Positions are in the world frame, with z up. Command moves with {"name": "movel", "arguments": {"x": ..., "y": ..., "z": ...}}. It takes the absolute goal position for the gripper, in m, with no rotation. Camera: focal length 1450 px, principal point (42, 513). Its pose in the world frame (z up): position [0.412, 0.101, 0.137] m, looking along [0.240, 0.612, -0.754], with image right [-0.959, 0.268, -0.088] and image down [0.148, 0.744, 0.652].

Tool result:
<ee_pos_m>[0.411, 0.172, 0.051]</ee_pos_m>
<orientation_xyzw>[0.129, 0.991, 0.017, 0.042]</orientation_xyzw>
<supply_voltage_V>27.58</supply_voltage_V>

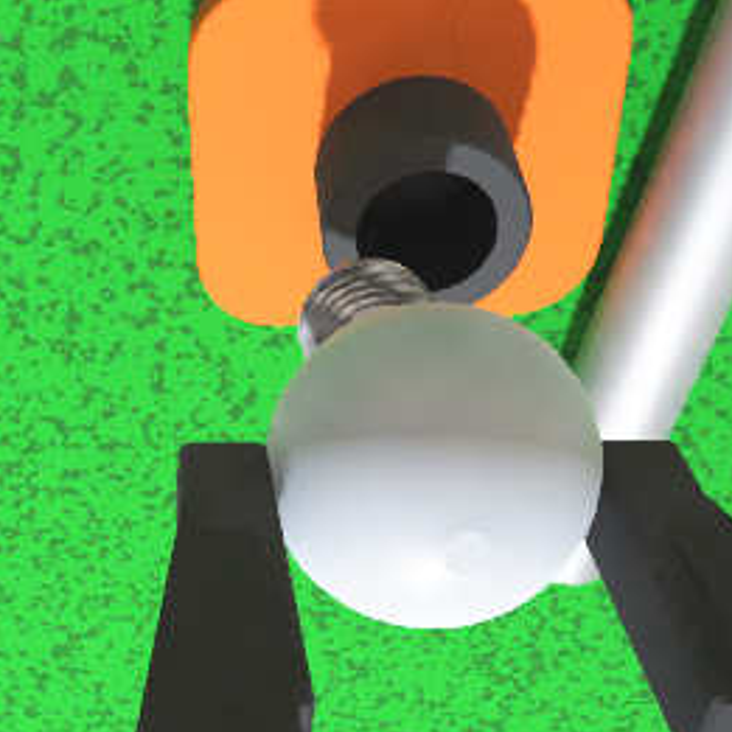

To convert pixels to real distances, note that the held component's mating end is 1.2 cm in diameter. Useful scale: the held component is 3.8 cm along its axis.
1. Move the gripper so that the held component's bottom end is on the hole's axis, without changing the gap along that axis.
{"name": "movel", "arguments": {"x": 0.404, "y": 0.170, "z": 0.051}}
